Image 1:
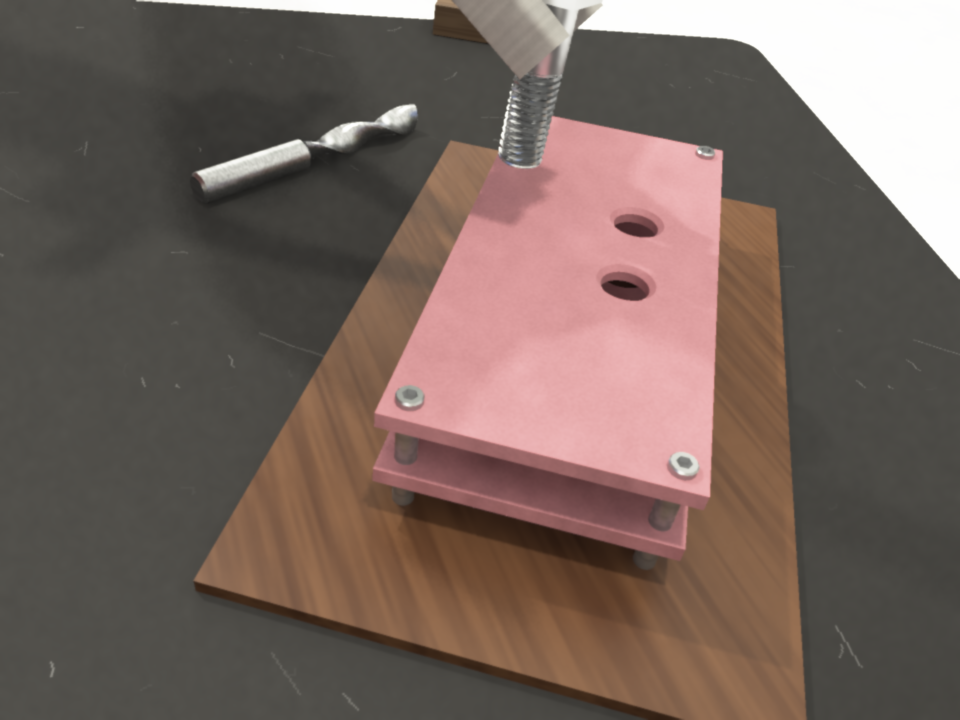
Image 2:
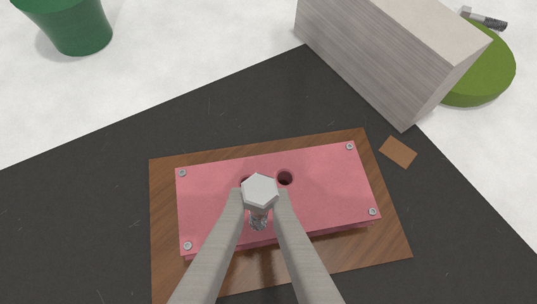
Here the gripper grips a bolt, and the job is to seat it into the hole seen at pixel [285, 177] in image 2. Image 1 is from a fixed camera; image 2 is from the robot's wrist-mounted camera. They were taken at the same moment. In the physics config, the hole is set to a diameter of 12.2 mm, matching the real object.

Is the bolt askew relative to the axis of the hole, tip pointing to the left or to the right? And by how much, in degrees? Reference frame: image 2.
0°
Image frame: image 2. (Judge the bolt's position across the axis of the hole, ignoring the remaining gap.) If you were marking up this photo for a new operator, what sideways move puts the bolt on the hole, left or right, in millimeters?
Right, 14.4 mm
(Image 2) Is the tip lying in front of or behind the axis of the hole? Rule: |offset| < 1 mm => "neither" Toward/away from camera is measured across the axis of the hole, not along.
In front
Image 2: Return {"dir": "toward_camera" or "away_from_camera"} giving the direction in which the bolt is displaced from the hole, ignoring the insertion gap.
{"dir": "toward_camera"}
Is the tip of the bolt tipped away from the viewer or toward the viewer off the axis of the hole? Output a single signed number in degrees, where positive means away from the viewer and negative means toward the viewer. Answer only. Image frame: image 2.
-4
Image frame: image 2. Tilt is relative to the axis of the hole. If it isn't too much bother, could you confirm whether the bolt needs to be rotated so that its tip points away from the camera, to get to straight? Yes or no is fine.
Yes
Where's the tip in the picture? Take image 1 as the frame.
(519,158)
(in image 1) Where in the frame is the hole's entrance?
(626,282)
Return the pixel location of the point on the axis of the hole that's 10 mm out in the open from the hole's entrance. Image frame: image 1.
(635,248)
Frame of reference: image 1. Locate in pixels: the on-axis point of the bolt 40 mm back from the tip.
(553,7)
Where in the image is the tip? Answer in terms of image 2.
(258,222)
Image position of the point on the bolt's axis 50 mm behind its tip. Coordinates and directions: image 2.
(259,192)
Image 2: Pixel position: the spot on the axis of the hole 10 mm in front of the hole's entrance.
(286,172)
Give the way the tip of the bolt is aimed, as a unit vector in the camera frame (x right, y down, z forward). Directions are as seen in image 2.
[-0.05, 0.52, 0.85]
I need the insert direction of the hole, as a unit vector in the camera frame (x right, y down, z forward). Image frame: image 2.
[-0.04, 0.46, 0.89]
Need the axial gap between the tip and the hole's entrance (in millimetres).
12.2 mm
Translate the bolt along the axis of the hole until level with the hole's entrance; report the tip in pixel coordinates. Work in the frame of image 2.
(257,227)
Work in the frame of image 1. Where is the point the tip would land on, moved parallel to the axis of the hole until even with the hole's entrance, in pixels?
(513,198)
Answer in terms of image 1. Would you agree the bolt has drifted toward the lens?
No
